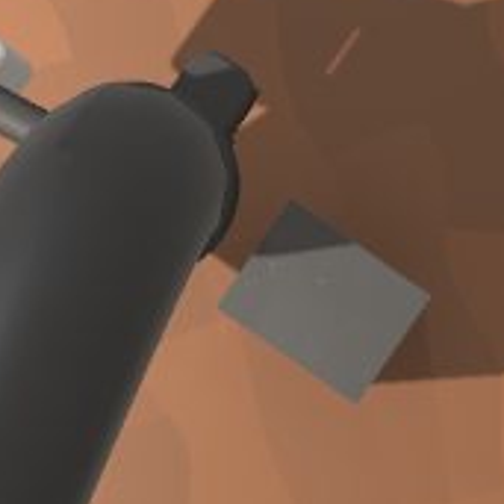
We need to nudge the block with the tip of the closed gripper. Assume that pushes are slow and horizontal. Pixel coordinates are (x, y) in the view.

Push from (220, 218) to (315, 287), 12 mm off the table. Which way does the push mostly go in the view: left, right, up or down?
right

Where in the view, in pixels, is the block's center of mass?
(323, 296)

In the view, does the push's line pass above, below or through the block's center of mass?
Through it

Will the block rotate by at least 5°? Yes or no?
No
